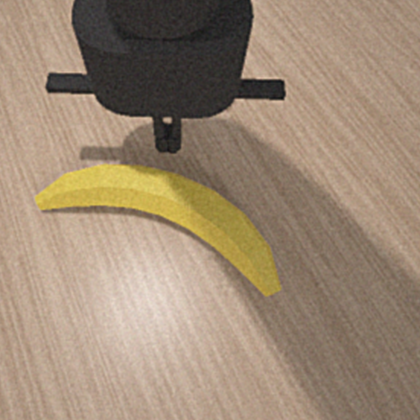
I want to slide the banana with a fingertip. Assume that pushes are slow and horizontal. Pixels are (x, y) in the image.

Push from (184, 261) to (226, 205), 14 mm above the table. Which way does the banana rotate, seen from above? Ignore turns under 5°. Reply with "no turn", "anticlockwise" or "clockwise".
anticlockwise
